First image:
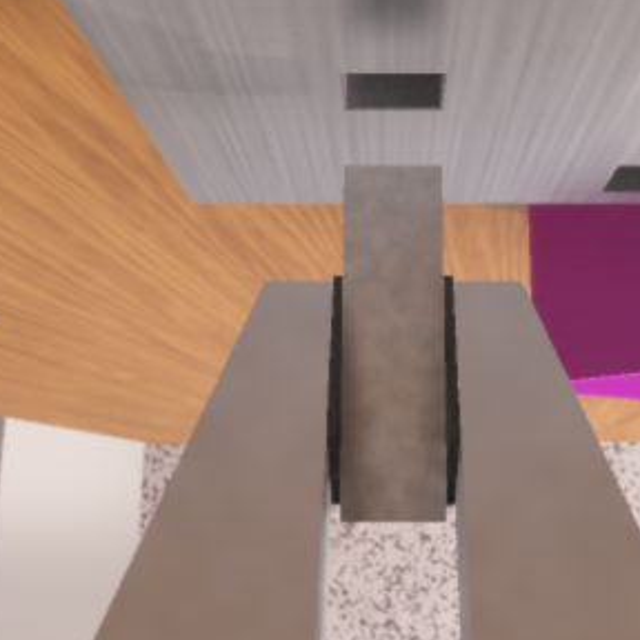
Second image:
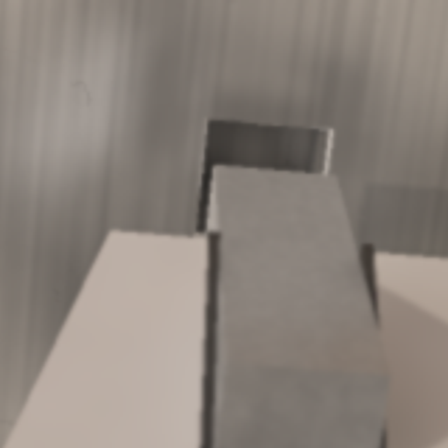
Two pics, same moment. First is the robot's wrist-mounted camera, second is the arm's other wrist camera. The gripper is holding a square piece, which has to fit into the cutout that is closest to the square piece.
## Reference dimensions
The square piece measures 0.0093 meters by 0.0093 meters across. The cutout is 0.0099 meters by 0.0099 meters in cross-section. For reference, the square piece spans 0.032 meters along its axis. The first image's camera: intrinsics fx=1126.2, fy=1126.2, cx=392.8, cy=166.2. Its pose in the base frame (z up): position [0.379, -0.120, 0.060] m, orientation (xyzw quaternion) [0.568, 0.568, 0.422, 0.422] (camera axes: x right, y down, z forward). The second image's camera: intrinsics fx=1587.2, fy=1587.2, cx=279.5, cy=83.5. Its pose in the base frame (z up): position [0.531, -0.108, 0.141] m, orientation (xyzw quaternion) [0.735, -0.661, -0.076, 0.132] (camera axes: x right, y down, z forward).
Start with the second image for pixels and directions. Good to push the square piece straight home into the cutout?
Yes. It's lined up and straight, so push it straight in.
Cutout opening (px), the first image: (393, 92)
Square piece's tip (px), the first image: (393, 179)
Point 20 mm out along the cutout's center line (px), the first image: (393, 288)
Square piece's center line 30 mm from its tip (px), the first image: (393, 497)
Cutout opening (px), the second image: (262, 183)
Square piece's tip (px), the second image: (268, 227)
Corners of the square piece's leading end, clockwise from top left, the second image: (213, 164), (336, 175), (321, 288), (201, 278)
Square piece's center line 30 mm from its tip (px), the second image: (296, 424)
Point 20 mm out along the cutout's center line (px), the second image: (277, 285)
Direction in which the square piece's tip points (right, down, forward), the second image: [-0.06, -0.29, 0.95]
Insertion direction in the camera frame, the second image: [-0.06, -0.29, 0.95]
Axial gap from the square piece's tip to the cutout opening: 9.2 mm
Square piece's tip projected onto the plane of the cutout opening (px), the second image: (262, 184)
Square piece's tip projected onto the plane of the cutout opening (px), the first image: (393, 91)
